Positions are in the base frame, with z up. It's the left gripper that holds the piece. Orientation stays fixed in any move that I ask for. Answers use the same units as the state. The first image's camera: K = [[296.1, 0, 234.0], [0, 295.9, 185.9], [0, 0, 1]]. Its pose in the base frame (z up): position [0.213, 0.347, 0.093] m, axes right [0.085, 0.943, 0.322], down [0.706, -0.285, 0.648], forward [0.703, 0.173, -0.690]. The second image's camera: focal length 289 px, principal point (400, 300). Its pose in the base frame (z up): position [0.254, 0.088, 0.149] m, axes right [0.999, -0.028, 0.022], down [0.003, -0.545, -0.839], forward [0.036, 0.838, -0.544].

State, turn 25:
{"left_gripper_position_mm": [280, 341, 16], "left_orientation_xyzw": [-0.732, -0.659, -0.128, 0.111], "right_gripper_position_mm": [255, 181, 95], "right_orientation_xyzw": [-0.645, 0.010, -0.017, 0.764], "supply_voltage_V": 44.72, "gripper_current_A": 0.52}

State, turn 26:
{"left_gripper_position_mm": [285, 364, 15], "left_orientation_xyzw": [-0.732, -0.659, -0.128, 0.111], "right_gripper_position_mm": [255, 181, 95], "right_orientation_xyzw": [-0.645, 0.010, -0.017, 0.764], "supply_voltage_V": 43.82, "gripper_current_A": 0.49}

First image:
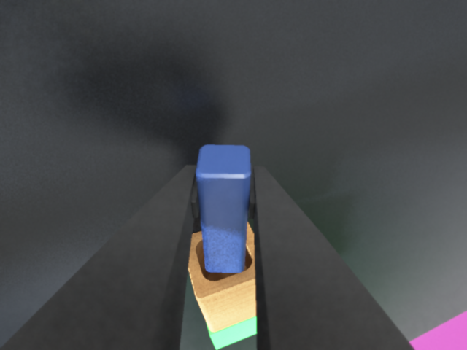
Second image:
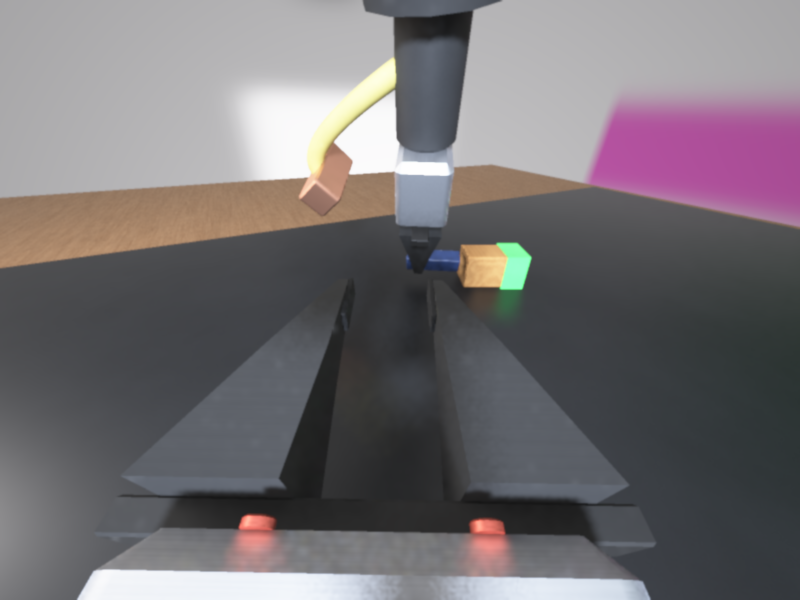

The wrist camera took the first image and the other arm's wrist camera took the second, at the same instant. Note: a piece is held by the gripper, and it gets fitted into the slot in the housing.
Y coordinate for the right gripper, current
181 mm
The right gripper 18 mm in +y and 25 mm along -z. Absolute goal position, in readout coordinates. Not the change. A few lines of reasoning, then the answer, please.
Now at [255, 181, 95]
Move by [0, 18, -25]
x: 255 + 0 = 255
y: 181 + 18 = 199
z: 95 - 25 = 70
Answer: [255, 199, 70]
